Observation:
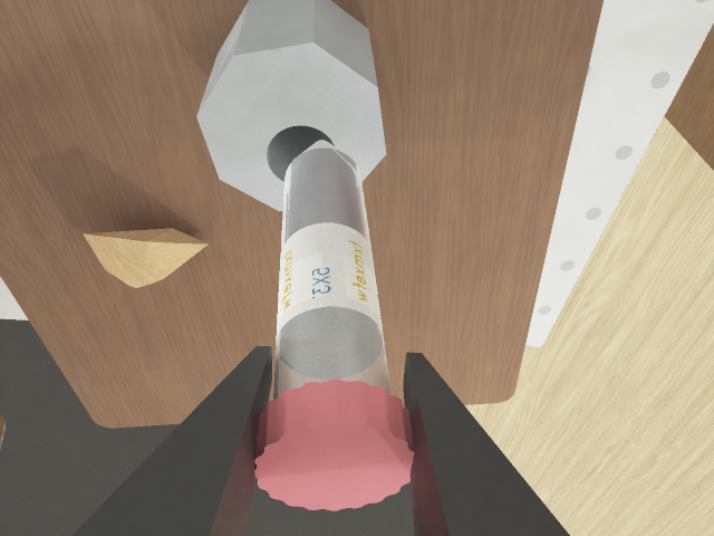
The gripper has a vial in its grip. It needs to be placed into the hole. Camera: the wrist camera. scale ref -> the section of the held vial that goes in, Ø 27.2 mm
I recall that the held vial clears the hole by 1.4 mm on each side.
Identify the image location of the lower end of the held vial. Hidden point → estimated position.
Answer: (321, 148)

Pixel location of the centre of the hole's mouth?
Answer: (302, 157)

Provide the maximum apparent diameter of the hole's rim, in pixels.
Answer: 71 px

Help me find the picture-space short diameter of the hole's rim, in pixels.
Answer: 61 px

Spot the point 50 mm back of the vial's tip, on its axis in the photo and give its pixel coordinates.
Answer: (325, 225)

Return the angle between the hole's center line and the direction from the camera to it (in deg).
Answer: 31.6 degrees

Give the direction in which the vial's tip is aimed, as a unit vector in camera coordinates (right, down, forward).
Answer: [-0.06, -0.65, 0.76]

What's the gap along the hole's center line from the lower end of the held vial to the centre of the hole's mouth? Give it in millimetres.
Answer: 18.7 mm

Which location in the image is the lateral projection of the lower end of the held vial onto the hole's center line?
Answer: (300, 182)

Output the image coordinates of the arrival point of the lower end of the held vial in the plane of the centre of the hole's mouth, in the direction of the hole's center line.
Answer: (321, 124)

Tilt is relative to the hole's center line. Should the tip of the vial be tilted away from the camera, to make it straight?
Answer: No

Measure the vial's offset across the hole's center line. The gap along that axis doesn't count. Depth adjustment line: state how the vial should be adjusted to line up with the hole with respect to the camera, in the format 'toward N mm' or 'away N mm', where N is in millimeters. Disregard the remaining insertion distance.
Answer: away 16.1 mm

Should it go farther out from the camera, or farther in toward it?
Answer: Farther out from the camera, 16.1 mm.

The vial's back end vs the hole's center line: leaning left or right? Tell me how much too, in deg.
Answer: right, 1.2 degrees
